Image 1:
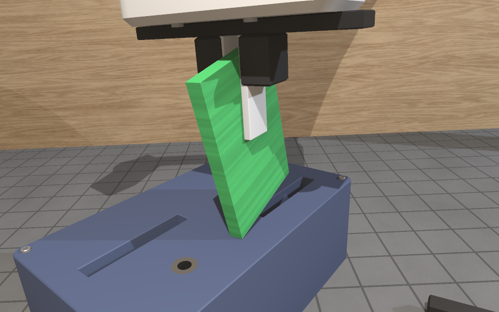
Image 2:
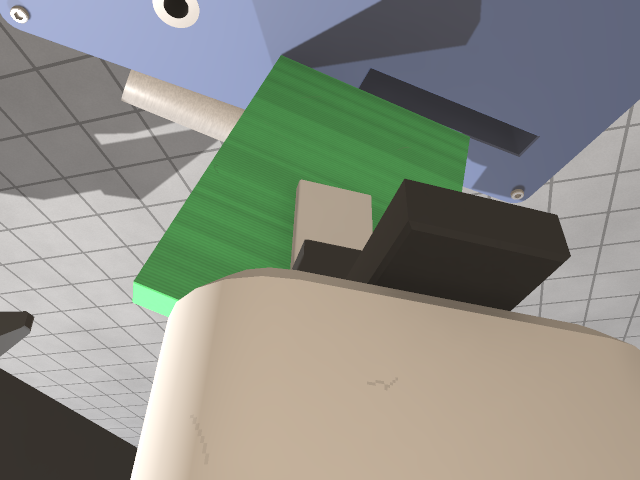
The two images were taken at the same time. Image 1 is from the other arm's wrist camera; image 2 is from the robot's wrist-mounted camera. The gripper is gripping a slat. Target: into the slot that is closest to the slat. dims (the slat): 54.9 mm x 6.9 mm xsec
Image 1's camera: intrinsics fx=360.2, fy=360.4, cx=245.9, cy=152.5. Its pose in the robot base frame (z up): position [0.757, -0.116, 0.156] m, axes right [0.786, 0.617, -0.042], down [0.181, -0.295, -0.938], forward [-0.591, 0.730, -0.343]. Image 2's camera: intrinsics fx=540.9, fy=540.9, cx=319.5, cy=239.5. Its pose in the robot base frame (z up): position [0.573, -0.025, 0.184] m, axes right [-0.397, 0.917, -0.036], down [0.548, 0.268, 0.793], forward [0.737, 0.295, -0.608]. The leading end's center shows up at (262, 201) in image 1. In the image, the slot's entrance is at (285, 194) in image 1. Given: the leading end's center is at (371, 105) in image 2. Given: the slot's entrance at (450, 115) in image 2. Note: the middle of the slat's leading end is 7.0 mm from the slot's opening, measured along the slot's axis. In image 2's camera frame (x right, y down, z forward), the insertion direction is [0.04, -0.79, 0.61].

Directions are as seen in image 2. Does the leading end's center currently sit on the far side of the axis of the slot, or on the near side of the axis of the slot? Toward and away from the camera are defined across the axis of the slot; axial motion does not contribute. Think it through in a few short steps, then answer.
Image 2: leading end at (371, 105), slot at (450, 115)
Image 1: leading end at (262, 201), slot at (285, 194)
Let g be the gap along the axis, d the offset away from image 2's camera, and s the offset to the right in image 2
s ≈ -21.2 mm
In image 2 it looks -7.0 mm out along the axis: 0.65 g + 0.75 d + 0.07 s = -7.0
In image 1 it looks -3.7 mm out along the axis: 0.89 g + 0.03 d + 0.45 s = -3.7
Solving: g = 7.0 mm, d = -13.4 mm
Final answer: near side

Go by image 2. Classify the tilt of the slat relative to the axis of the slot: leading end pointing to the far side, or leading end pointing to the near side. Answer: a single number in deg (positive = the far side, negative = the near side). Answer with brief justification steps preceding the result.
Leading end at (371, 105)
30 mm back along its center line: (345, 175)
If it were straight, that would be at (374, 187)
The difference has a component of 12.2 px to the near side
At about 2.97 px/mm, that's 12.2 / 2.97 = 4.1 mm
Its tail end leans asin(4.1 / 30) = 8° that way, so its leading end points to the far side
Final answer: 8

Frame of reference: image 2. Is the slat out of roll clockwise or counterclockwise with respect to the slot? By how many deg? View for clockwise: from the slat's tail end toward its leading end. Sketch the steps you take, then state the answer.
Across its leading end, its midline runs from (278, 65) to (463, 145)
Matched to the slot, that would run from (281, 54) to (457, 154)
So it's rolled about 7° counterclockwise
Final answer: counterclockwise, 7°

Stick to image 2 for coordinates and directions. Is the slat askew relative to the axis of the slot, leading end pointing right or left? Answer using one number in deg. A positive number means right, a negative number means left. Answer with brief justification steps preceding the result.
Leading end at (371, 105)
30 mm back along its center line: (345, 175)
If it were straight, that would be at (374, 187)
The difference has a component of 26.5 px left
At about 4.23 px/mm, that's 26.5 / 4.23 = 6.3 mm
Its tail end leans asin(6.3 / 30) = 12° that way, so its leading end points right
Final answer: 12
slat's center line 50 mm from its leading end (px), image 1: (244, 117)
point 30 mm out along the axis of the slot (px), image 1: (284, 146)
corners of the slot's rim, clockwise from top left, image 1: (250, 212), (302, 176), (314, 179), (263, 216)
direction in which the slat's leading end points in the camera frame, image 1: [0.19, 0.83, 0.52]
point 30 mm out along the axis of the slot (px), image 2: (463, 191)
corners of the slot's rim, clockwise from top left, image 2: (370, 68), (538, 136), (519, 155), (356, 92)
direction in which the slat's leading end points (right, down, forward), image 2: [0.27, -0.71, 0.65]
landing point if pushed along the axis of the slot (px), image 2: (371, 89)
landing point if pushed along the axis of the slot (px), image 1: (262, 212)

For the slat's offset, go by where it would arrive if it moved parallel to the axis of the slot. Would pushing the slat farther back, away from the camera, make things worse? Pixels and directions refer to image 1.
No
